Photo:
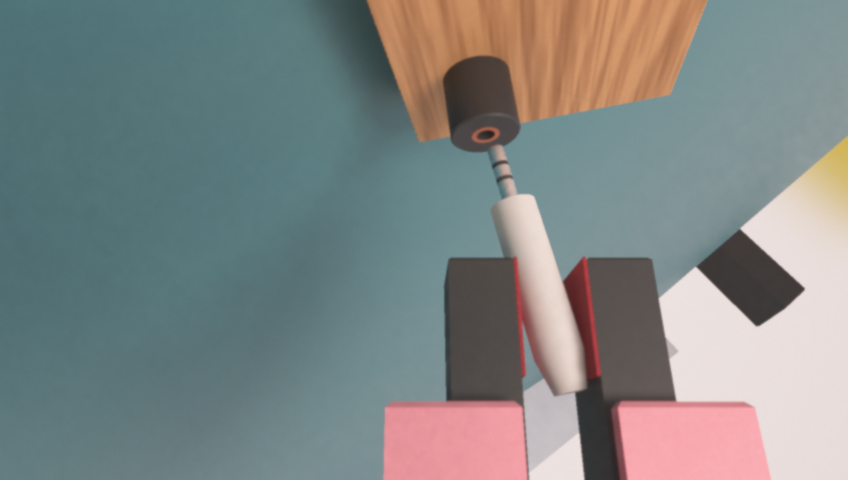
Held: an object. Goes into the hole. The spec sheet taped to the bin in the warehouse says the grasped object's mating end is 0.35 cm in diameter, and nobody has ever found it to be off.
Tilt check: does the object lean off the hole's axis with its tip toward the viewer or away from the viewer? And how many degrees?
2 degrees toward
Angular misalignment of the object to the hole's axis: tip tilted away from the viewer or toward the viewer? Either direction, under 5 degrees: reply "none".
none
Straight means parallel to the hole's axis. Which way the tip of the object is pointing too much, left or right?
It points too much to the left.
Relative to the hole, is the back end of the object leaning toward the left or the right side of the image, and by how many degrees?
Toward the right side, 6 degrees
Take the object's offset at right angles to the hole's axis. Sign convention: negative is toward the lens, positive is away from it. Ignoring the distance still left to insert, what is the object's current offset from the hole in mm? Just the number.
1.8
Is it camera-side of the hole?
No.
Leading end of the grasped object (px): x=494, y=147
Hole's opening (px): x=485, y=135
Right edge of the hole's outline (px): x=495, y=133
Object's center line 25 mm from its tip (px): x=527, y=254
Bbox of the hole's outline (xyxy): [476, 129, 495, 140]
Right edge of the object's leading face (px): x=500, y=146
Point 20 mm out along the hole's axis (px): x=500, y=219
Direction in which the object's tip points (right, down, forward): [-0.21, -0.91, 0.37]
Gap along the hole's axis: 2.4 mm
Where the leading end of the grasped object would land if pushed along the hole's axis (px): x=492, y=138
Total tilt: 7 degrees
